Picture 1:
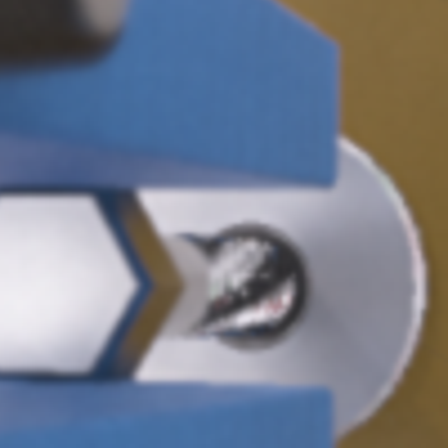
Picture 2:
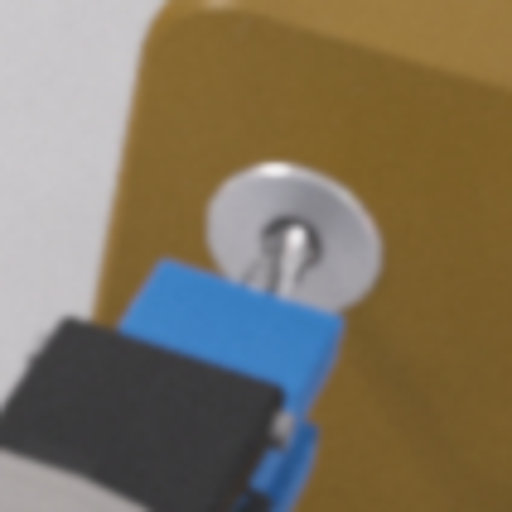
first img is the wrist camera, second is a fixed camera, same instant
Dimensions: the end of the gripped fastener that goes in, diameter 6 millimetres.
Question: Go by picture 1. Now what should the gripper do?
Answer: It's lined up and straight, so slide it straight in.
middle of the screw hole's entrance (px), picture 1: [250, 286]
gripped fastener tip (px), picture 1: [249, 286]
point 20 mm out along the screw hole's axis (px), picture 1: [141, 285]
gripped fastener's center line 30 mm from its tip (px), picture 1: [71, 284]
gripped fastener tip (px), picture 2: [291, 244]
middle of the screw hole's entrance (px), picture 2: [291, 244]
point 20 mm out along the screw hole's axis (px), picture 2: [242, 330]
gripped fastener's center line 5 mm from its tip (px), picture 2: [279, 265]
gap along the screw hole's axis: 0 mm
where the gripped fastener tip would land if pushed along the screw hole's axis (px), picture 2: [291, 244]
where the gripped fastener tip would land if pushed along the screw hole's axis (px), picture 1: [250, 286]
